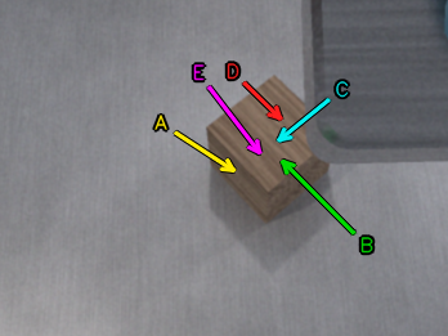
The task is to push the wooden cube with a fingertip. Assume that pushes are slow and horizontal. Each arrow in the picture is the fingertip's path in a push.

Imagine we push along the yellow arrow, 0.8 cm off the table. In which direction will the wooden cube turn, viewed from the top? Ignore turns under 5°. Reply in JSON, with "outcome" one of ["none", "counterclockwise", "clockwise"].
{"outcome": "counterclockwise"}
